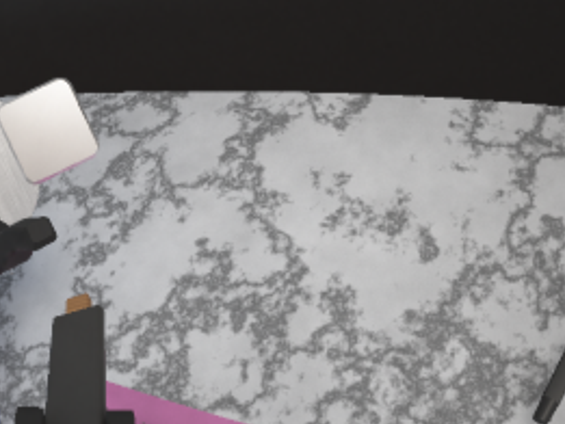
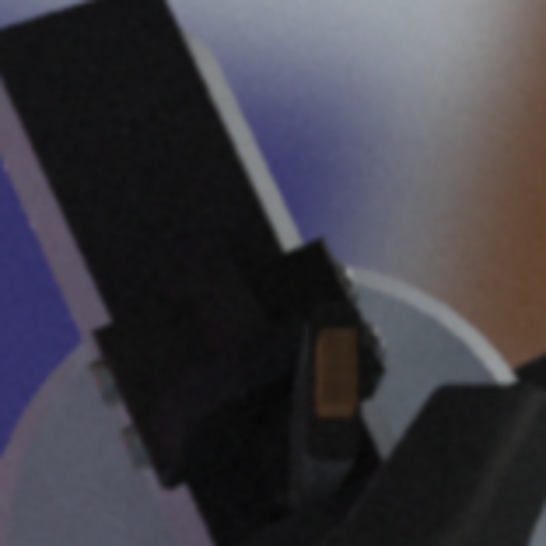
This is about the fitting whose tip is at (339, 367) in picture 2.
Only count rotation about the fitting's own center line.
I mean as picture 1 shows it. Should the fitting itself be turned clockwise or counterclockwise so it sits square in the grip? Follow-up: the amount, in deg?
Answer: Clockwise, 24°
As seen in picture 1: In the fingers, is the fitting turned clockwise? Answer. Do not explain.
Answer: No
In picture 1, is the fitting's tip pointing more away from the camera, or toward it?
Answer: Away
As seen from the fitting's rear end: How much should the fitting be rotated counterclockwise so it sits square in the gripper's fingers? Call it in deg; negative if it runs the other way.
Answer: -24
